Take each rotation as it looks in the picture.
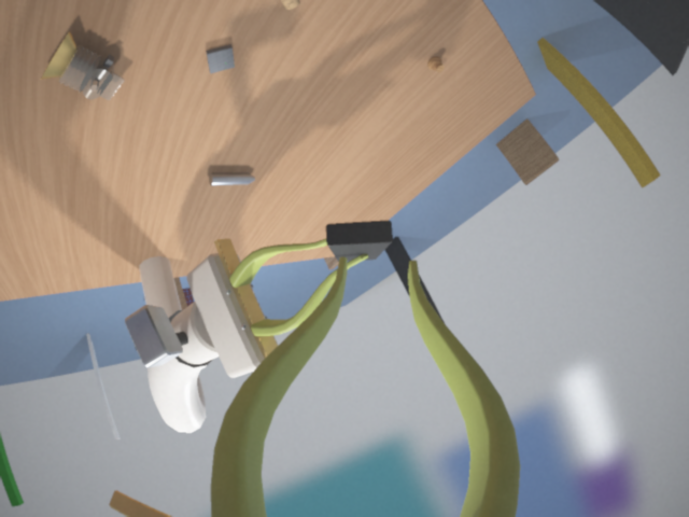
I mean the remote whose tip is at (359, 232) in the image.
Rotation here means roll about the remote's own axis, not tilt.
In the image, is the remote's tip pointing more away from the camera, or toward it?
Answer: toward

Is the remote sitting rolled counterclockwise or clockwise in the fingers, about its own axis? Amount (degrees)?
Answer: clockwise, 22°

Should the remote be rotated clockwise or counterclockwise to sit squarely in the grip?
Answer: counterclockwise
